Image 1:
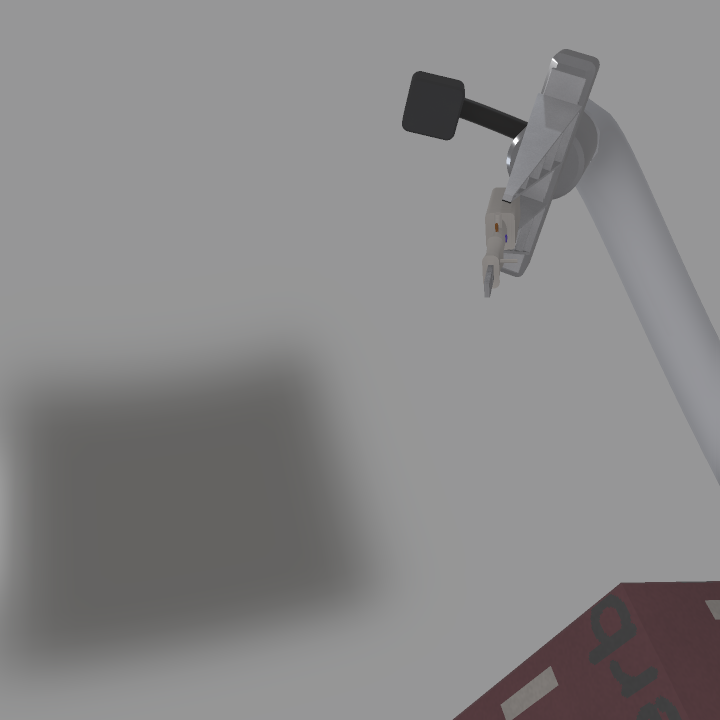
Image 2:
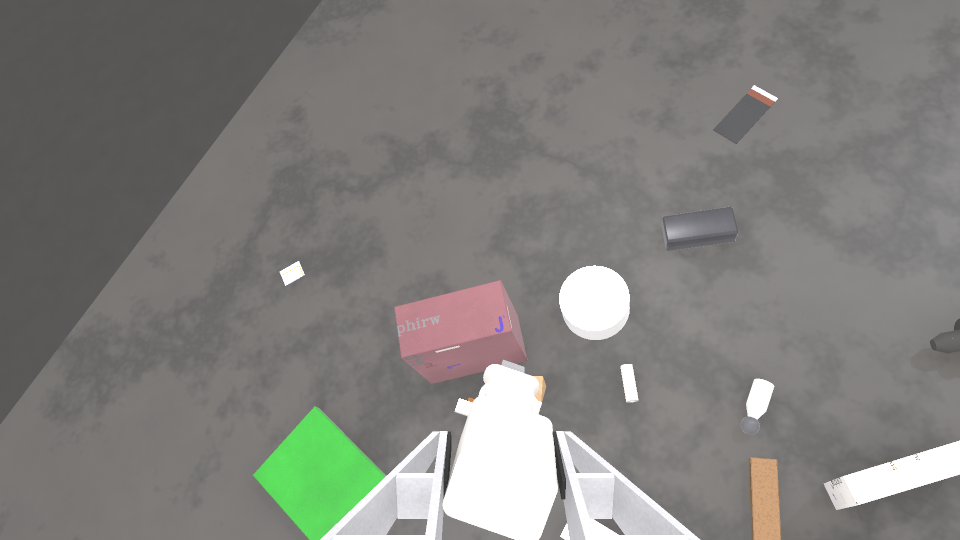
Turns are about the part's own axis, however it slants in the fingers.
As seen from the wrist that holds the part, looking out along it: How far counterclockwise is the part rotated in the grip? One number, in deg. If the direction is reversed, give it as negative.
-18
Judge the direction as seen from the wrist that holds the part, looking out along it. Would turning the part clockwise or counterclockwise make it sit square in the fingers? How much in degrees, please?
counterclockwise, 18 deg
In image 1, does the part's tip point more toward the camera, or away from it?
toward
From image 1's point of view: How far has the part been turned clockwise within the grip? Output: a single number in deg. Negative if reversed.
-18
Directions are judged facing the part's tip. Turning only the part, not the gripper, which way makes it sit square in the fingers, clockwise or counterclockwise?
clockwise
